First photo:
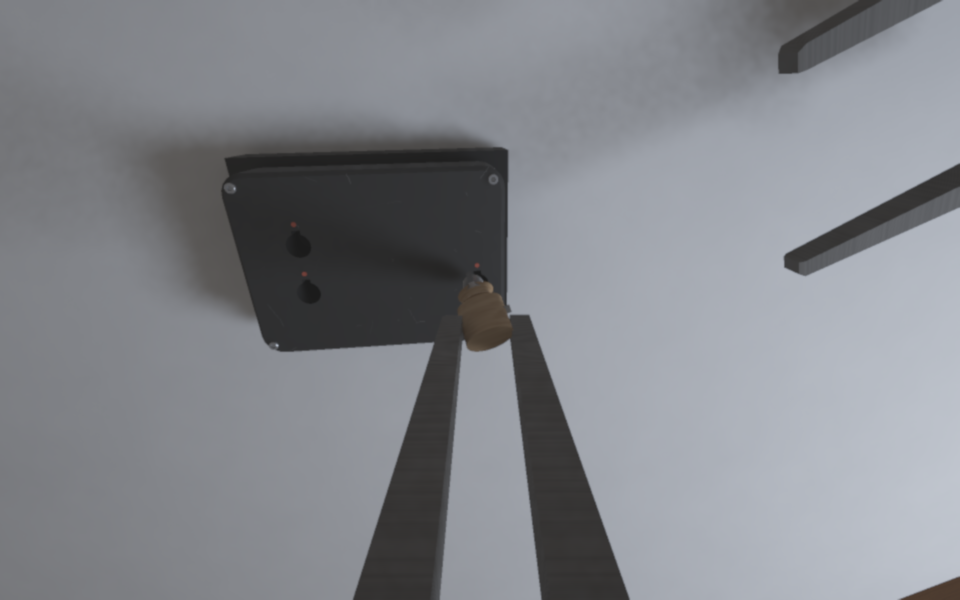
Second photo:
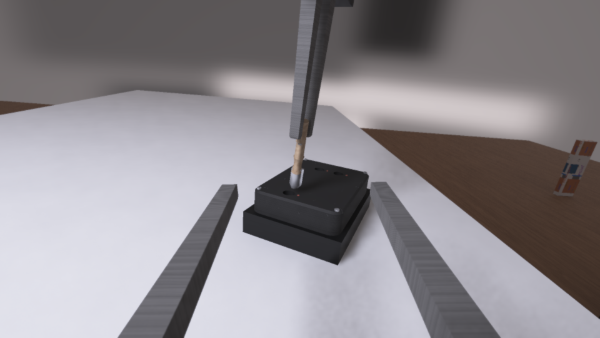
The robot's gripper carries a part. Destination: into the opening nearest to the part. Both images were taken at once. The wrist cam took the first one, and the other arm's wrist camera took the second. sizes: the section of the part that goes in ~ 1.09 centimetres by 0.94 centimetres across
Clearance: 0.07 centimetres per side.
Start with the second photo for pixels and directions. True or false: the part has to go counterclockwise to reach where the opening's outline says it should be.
False.
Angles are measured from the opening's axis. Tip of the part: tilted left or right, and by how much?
Left by 4°
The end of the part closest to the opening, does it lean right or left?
It leans left.
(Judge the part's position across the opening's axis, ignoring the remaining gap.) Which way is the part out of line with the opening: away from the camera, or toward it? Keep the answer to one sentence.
It is out of line away from the camera.
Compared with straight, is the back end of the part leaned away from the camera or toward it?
Toward the camera
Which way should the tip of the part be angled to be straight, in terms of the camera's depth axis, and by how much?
Toward the camera, 3°
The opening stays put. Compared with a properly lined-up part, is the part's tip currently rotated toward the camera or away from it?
The tip is rotated 3° away from the camera.
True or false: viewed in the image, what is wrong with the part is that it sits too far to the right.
True
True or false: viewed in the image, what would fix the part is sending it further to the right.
False
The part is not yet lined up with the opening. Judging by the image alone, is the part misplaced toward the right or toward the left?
Toward the right
